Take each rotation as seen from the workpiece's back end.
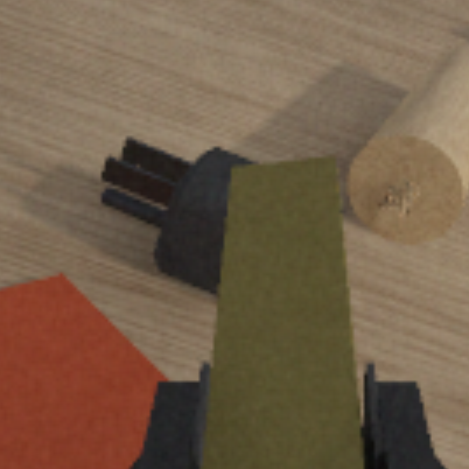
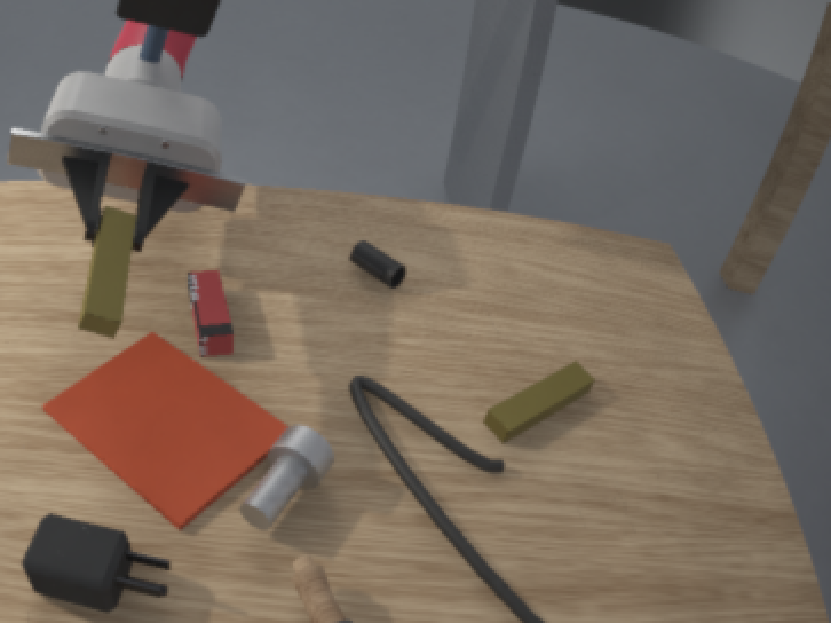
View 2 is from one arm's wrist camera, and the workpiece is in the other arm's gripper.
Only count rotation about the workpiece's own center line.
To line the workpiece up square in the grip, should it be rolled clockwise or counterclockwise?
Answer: Clockwise
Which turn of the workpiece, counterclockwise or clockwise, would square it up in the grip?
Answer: Clockwise
